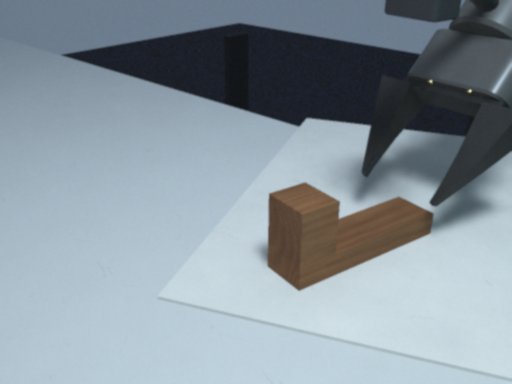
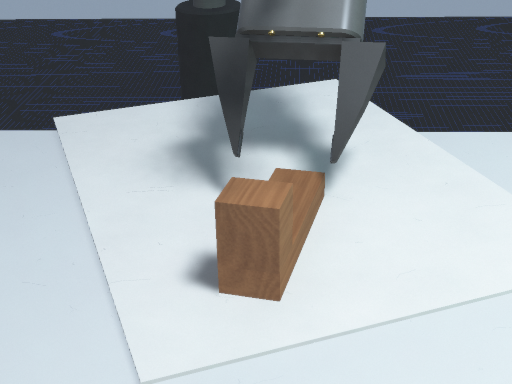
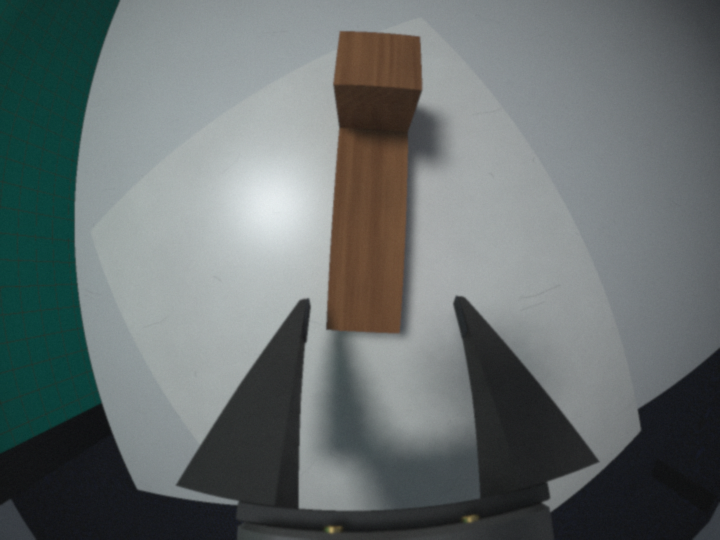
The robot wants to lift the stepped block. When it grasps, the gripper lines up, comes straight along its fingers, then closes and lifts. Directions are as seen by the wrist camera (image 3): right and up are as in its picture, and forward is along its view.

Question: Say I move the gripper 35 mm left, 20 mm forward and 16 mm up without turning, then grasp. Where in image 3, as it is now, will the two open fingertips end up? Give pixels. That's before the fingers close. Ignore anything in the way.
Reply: [248, 265] and [370, 263]

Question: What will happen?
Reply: A finger hits the stepped block on the way in.

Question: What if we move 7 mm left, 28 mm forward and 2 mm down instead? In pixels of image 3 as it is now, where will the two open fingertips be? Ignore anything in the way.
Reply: [305, 300] and [424, 299]

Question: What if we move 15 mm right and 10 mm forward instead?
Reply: [348, 299] and [478, 296]

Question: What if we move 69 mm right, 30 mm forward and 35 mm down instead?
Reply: [449, 359] and [542, 350]

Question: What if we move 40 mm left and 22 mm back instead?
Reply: [198, 305] and [360, 307]
